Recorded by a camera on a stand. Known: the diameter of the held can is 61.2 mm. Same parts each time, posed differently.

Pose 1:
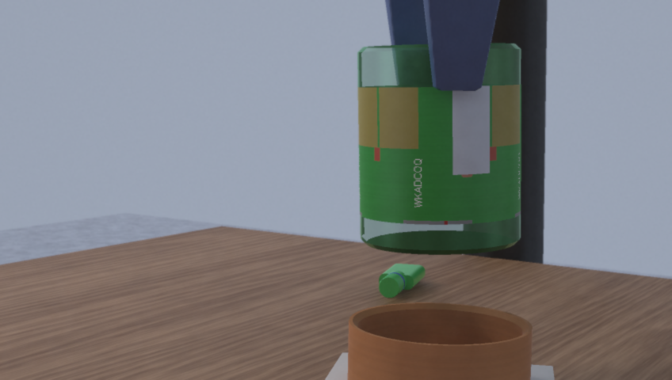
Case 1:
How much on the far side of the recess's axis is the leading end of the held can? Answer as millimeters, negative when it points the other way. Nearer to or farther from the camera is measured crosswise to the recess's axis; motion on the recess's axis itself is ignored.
10.1
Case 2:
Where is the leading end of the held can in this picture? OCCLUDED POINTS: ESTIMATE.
(439, 241)
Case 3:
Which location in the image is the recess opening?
(439, 322)

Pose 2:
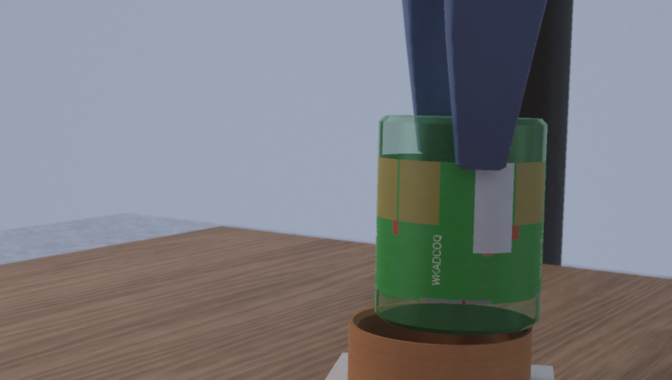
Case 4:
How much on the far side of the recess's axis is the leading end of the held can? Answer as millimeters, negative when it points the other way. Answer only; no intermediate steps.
-4.5
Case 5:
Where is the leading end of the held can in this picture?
(456, 318)
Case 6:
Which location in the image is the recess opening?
(439, 322)

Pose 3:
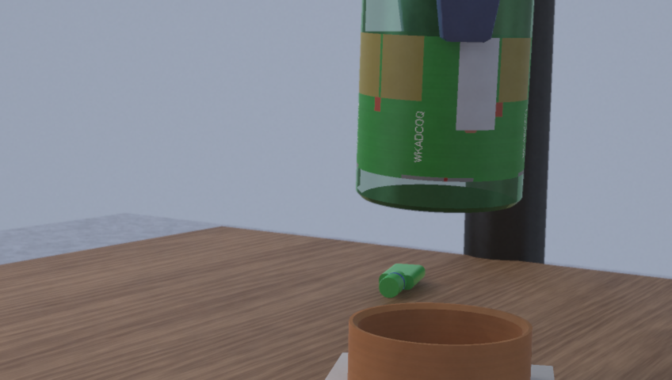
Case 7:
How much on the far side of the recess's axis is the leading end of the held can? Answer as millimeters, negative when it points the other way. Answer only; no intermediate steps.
-3.1
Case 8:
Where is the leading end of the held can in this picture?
(438, 197)
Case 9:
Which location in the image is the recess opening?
(439, 322)

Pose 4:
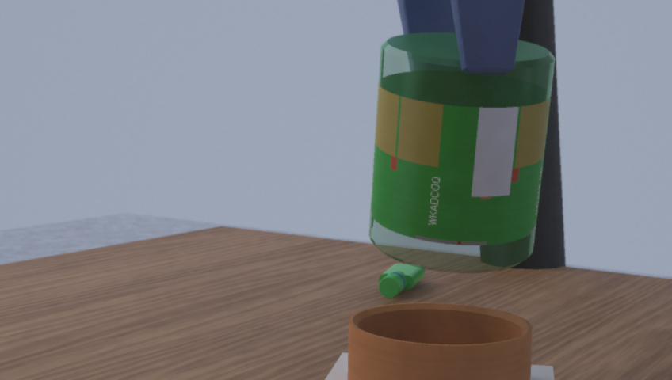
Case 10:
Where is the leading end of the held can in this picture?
(450, 244)
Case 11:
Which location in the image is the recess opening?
(439, 322)

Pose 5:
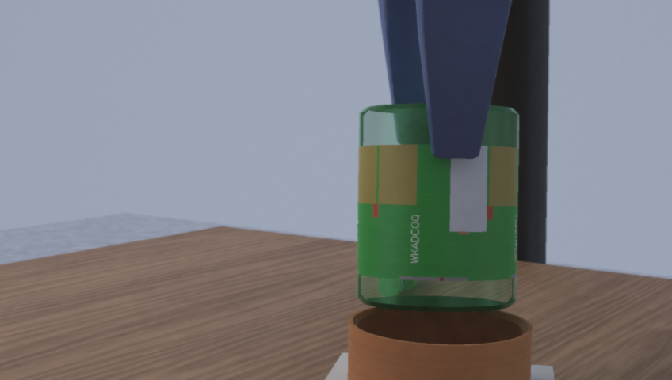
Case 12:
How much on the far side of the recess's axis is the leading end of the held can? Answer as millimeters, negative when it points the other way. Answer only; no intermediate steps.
8.4
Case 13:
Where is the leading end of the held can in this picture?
(435, 303)
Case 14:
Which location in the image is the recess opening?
(439, 322)

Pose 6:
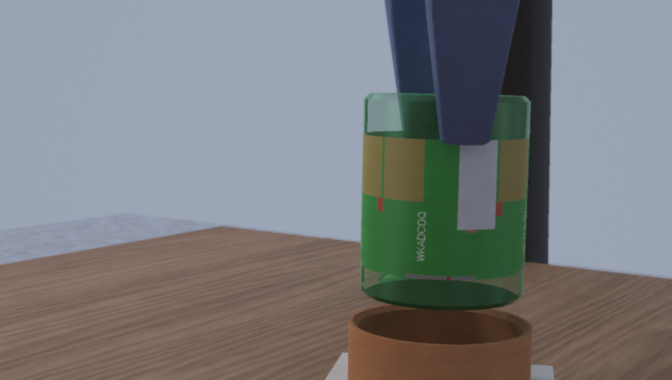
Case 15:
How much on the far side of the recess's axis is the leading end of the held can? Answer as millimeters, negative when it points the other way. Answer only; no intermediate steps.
0.0
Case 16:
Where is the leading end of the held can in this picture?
(440, 293)
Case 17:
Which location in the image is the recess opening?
(439, 322)

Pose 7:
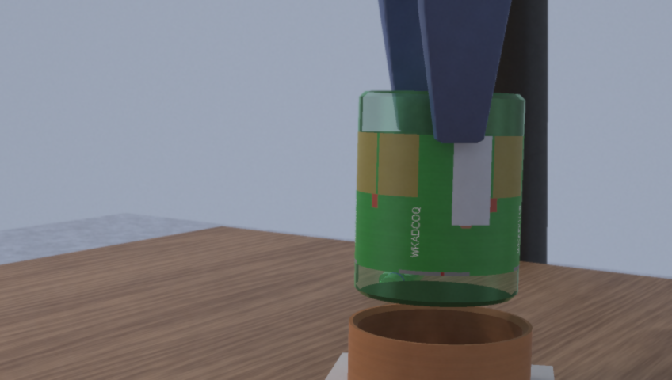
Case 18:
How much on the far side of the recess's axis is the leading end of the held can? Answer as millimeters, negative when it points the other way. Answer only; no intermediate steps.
-1.8
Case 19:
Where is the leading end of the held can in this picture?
(435, 293)
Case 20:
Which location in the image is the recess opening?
(439, 322)

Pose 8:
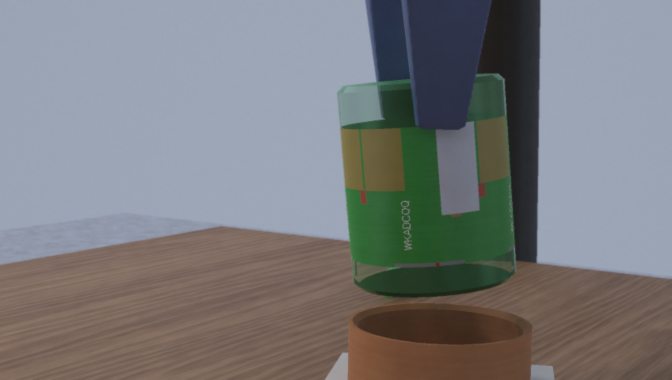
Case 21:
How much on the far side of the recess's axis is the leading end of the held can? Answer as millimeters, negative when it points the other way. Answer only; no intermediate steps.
-0.7
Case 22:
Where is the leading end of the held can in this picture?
(434, 279)
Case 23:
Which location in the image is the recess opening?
(439, 322)
